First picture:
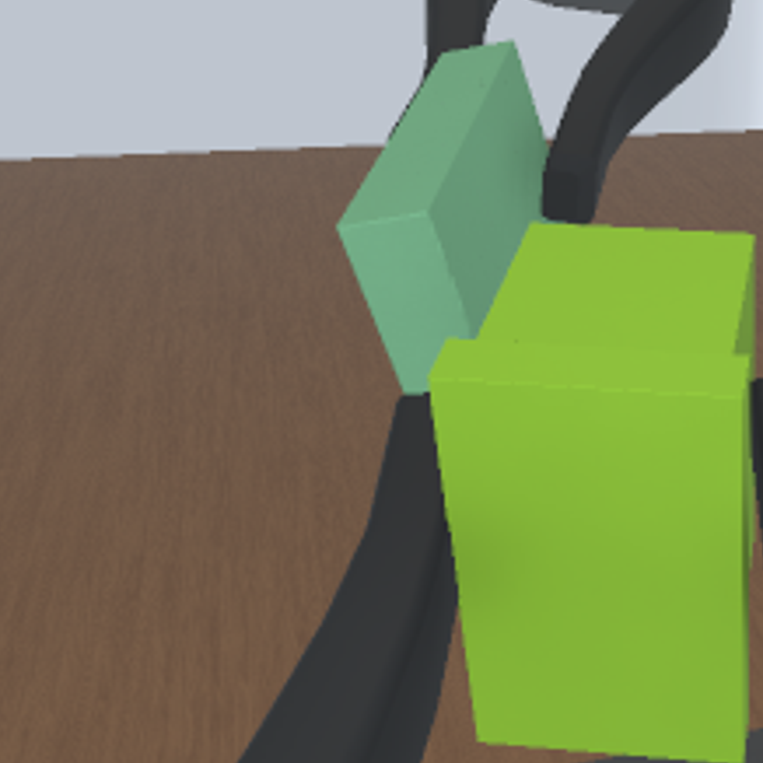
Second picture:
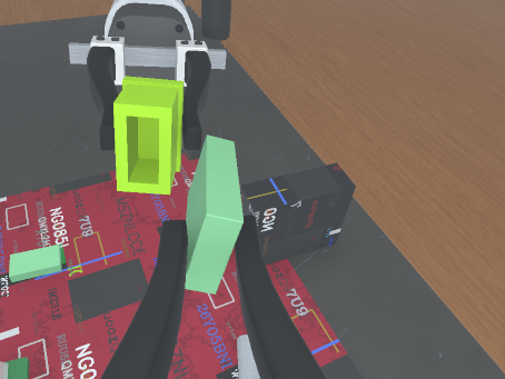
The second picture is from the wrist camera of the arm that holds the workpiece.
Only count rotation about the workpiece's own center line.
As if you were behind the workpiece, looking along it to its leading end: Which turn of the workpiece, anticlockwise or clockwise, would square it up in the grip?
Anticlockwise
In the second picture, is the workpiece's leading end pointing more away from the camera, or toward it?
Away
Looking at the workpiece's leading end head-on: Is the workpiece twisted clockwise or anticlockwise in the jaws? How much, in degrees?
Anticlockwise, 19°
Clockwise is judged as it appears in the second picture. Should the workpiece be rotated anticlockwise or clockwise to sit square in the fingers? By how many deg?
Anticlockwise, 19°
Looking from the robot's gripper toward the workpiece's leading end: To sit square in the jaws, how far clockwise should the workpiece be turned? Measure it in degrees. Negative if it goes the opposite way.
-19
